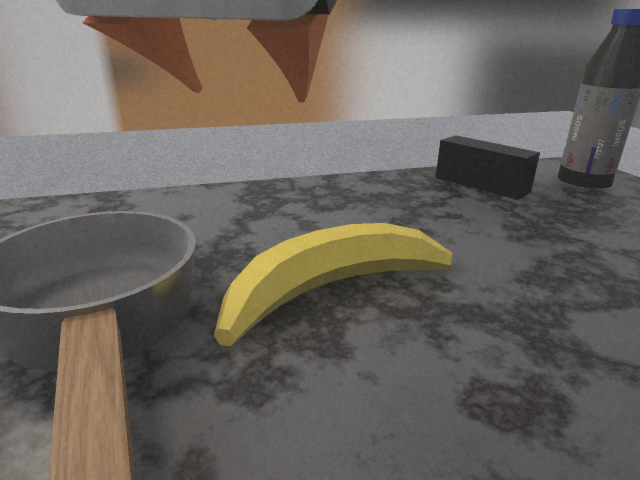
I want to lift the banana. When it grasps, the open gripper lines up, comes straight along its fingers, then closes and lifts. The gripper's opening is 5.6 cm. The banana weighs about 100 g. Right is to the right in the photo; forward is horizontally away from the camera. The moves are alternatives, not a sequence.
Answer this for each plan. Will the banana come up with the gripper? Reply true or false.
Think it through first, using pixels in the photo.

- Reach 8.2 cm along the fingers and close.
Open fingertips: (255, 187) and (333, 201)
Their height above the table: 5.6 cm
Way in: clear.
Between the pads: nothing. They close 3.0 cm short of it.
Answer: false

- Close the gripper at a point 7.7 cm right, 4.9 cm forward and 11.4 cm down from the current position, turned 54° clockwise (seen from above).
Open fingertips: (366, 238) and (392, 276)
Their height above the table: 0.9 cm
Way in: clear.
The fingers overlap it by 2.7 cm from their tips.
Width at the pads: 3.4 cm
Once gripped, the pads press on it head-on.
Weight: about 100 g
Center of mass: (330, 263)
The pads can hold that.
Answer: true

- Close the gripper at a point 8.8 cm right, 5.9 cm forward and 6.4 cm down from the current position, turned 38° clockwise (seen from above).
Open fingertips: (373, 171) and (425, 196)
Their height above the table: 5.9 cm
Way in: clear.
Between the pads: nothing. They close 4.7 cm to the side of it.
Answer: false
